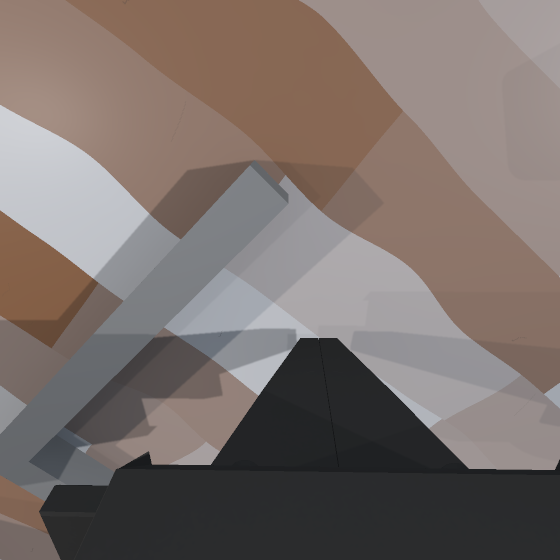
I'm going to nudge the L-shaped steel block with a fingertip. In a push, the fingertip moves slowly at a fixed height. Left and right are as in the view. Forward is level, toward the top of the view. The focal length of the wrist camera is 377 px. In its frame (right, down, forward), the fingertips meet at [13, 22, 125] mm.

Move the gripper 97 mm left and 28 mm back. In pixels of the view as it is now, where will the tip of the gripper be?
[49, 409]

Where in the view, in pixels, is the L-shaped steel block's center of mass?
[109, 391]

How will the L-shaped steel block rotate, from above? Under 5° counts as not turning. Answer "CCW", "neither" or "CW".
neither
